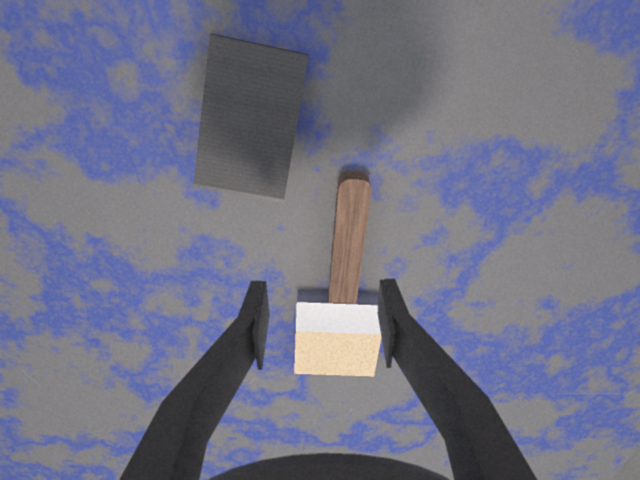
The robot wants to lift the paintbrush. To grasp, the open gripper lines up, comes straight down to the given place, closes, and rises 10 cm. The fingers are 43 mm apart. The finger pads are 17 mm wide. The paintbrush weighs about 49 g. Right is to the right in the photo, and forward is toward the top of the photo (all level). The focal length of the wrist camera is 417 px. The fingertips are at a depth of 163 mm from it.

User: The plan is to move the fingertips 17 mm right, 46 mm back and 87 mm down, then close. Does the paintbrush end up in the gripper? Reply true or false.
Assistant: true

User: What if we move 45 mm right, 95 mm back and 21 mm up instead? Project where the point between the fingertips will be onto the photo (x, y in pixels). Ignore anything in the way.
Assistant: (417, 478)

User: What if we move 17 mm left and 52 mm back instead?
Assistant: (286, 384)

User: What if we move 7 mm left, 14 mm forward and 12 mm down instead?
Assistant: (306, 249)

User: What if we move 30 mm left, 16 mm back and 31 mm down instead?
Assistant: (259, 278)
